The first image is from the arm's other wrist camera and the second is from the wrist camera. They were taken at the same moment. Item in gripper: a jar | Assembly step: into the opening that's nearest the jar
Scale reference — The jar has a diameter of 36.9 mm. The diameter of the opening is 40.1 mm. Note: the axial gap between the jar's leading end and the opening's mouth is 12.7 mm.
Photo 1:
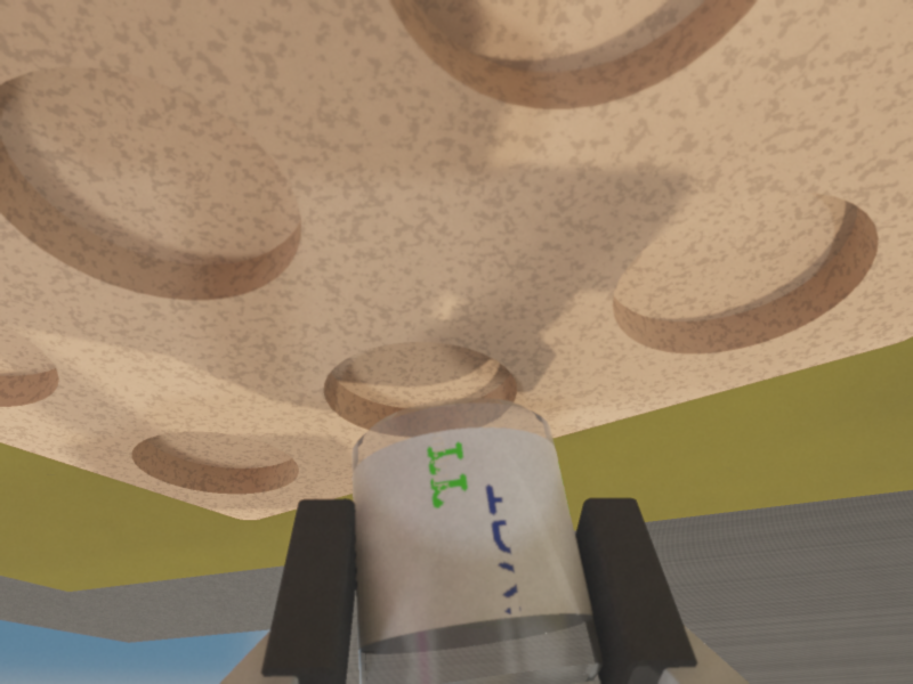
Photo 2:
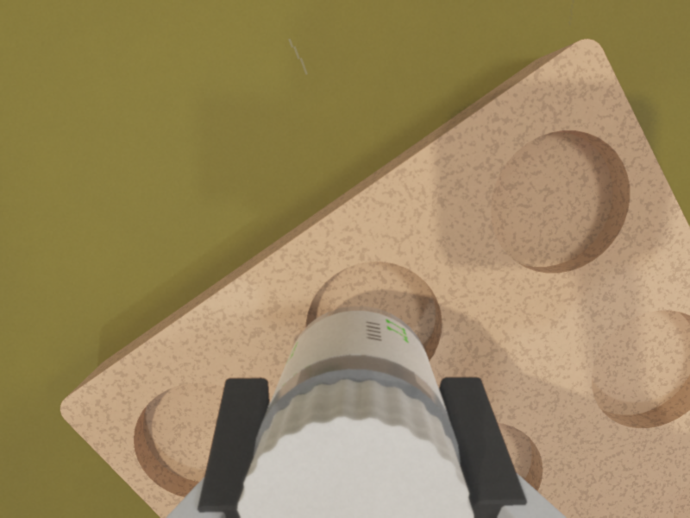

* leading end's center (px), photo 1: (451, 437)
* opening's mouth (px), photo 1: (421, 396)
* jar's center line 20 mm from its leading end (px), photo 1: (465, 546)
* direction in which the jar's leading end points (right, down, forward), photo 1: [-0.12, -0.85, 0.52]
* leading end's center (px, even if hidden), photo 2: (358, 370)
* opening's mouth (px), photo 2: (374, 328)
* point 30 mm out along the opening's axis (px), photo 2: (390, 378)
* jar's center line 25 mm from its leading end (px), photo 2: (356, 420)
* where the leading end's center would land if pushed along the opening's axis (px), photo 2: (354, 350)
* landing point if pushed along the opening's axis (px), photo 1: (449, 379)
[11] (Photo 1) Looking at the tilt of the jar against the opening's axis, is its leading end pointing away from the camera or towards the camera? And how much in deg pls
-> 2.7 degrees towards
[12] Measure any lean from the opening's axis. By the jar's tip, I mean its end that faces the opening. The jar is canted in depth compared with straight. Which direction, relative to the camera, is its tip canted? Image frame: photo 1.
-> Toward the camera
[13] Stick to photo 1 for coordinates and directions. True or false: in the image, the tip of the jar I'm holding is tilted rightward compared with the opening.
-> False
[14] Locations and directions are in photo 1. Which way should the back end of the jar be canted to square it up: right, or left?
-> It should be canted left.
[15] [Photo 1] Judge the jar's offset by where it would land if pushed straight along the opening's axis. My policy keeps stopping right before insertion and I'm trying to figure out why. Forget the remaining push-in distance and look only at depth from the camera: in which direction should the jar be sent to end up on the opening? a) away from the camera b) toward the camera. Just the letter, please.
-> a
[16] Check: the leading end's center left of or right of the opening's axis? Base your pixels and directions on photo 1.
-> right
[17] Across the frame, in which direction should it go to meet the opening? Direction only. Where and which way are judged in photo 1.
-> left
